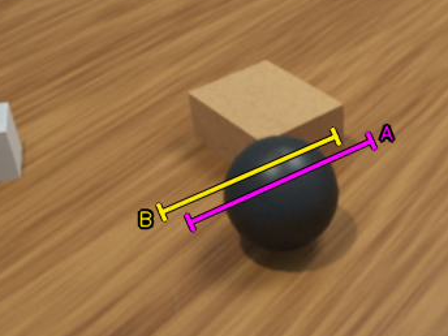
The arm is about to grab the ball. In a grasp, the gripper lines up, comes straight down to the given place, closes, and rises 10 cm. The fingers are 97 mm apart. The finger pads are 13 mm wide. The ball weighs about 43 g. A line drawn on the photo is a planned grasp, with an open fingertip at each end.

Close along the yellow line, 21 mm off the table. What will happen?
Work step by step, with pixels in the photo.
Open fingertips: (161, 212) and (335, 136)
Way in: clear.
The fingers overlap it by 21 mm from their tips.
They meet a corner or a slope.
That's too steep for friction to hold.
Answer: It slips out as the fingers close.
